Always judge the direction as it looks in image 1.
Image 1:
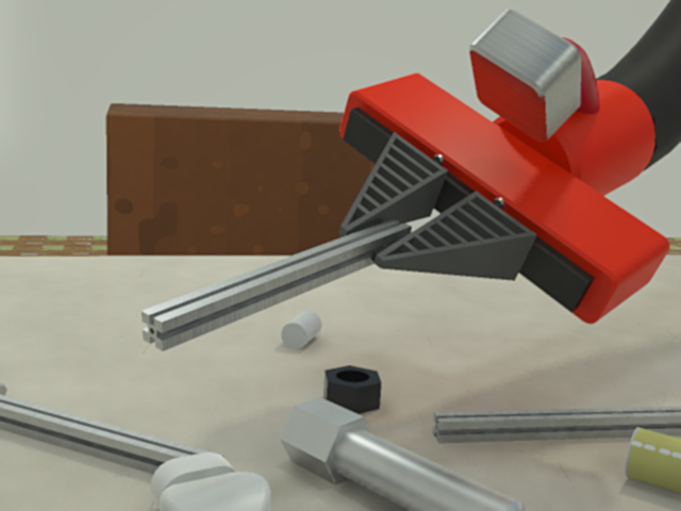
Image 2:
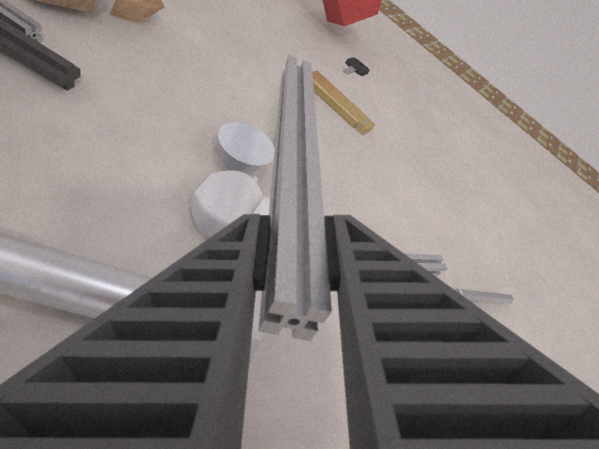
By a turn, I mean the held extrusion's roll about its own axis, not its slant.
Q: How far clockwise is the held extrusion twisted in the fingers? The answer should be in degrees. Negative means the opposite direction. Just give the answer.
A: -19

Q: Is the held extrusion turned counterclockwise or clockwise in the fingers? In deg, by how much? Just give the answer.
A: Counterclockwise, 19 deg
